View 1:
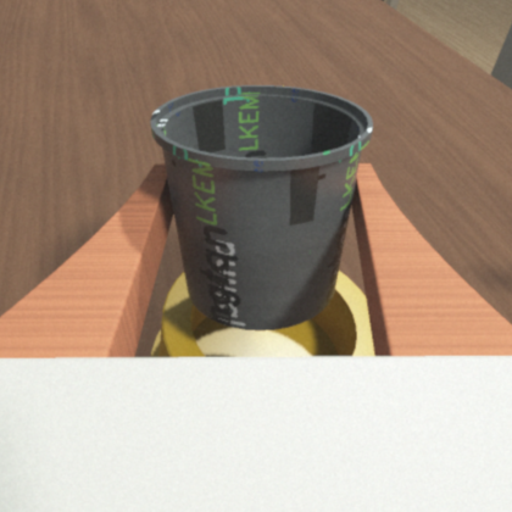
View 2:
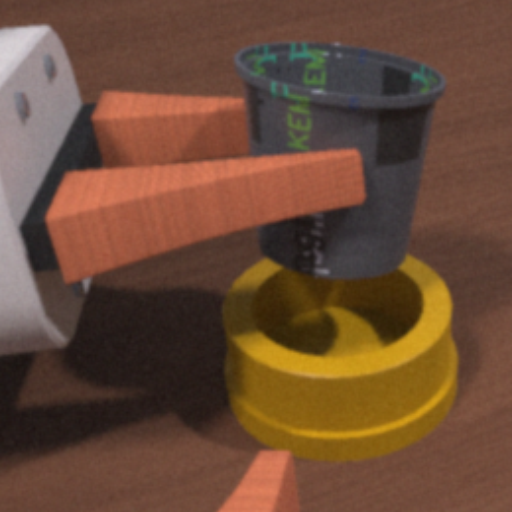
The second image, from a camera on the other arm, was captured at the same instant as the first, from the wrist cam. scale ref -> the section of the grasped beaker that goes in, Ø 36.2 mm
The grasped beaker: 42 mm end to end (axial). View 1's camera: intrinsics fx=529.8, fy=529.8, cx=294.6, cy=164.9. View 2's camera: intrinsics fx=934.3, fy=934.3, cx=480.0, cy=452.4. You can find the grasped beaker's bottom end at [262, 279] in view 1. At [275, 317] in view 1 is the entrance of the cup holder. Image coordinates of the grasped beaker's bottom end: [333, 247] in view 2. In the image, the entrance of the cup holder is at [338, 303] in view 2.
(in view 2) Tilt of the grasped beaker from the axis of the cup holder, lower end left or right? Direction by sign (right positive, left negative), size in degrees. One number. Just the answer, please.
-7
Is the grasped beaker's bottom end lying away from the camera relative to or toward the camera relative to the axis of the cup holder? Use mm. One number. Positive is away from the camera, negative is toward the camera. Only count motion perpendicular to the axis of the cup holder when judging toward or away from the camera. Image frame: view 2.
5.6
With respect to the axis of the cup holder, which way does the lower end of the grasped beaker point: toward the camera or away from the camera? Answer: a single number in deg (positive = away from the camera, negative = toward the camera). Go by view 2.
-10
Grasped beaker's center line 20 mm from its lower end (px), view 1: [262, 207]
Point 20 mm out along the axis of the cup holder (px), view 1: [290, 260]
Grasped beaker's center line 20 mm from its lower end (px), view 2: [337, 167]
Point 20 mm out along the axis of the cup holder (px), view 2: [333, 233]
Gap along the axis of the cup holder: 12.6 mm
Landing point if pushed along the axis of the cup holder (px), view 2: [336, 290]
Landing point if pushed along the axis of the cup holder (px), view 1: [254, 314]
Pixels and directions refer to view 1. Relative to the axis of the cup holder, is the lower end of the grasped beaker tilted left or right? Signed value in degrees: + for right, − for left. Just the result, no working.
10
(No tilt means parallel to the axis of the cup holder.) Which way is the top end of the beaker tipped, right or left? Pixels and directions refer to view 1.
It's tipped left.
